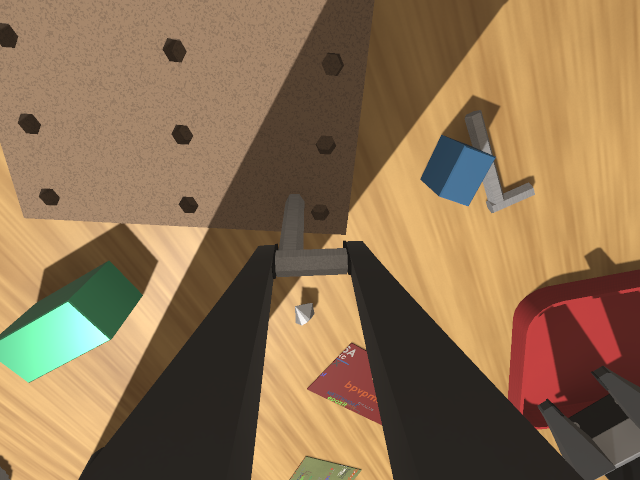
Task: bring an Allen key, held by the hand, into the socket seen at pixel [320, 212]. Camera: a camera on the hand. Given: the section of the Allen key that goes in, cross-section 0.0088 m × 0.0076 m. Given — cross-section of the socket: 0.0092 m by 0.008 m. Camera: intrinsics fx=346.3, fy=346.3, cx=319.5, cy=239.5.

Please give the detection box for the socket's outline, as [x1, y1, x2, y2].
[311, 204, 329, 220]
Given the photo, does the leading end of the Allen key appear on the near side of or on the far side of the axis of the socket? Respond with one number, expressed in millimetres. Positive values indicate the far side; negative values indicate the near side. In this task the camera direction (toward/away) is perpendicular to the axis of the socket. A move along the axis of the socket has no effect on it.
-6
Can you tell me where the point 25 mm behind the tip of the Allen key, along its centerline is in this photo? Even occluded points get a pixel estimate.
(293, 224)
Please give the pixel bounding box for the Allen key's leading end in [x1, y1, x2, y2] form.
[287, 194, 302, 207]
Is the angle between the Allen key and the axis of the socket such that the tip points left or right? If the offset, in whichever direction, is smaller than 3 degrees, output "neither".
neither
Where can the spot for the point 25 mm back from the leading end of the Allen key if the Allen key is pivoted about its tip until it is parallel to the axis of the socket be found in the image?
(293, 222)
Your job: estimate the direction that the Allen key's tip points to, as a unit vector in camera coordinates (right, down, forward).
[-0.03, -0.48, 0.88]
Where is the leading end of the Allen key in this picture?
(295, 201)
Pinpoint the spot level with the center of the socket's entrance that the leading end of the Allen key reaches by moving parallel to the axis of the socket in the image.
(295, 201)
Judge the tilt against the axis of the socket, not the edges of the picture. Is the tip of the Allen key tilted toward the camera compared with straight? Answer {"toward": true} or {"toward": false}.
{"toward": true}
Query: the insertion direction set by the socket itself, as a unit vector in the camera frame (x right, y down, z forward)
[-0.05, -0.44, 0.90]
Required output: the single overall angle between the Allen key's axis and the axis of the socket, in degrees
3 degrees
